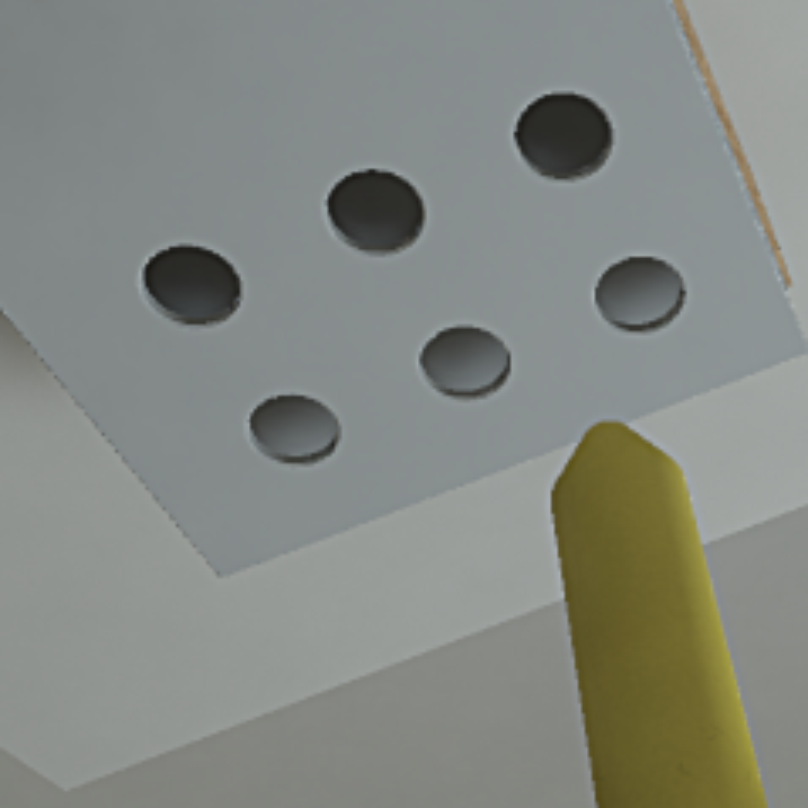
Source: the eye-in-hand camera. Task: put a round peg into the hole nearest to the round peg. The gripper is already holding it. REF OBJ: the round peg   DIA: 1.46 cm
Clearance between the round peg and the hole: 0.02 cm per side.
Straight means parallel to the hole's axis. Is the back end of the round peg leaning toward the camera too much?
No
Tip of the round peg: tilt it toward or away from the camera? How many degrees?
Away, 6°
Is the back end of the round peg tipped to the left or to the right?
right
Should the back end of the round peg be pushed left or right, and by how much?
Left, 2°
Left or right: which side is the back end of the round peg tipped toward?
Right
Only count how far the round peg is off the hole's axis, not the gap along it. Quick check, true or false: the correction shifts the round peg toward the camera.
False
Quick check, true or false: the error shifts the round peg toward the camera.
True
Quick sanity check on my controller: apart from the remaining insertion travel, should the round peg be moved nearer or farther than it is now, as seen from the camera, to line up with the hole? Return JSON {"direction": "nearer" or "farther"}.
{"direction": "farther"}
